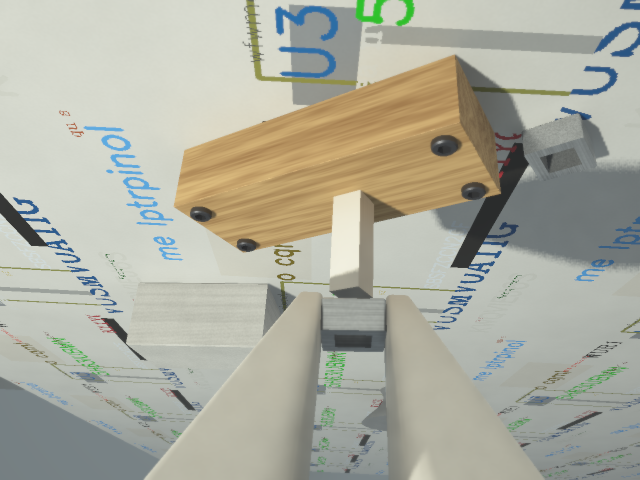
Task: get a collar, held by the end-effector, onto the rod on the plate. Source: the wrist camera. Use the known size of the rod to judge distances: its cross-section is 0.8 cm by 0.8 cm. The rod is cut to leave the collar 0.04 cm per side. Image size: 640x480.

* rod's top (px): (351, 294)
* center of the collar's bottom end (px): (353, 310)
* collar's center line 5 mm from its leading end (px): (353, 329)
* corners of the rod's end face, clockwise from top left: (329, 291), (358, 286), (373, 297), (344, 302)
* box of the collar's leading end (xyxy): [321, 297, 386, 321]
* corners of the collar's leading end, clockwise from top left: (321, 297), (386, 297), (382, 321), (323, 320)
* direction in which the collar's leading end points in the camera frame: [0.03, -0.87, 0.49]
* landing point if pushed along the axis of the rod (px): (353, 294)
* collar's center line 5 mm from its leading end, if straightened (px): (352, 329)

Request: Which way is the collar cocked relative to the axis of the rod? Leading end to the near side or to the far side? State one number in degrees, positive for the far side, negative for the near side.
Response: +2

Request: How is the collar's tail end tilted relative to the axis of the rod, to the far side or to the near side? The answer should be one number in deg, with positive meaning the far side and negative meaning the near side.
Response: -2

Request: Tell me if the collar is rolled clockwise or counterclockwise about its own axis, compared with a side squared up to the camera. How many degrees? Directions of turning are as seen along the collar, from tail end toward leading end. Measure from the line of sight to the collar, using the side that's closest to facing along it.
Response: 0°

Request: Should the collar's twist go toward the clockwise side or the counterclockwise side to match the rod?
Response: counterclockwise

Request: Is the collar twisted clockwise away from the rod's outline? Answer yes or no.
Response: Yes

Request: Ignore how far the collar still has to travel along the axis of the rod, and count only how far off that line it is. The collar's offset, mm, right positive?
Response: 1 mm

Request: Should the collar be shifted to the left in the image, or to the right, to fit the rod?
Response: It should be shifted to the left.
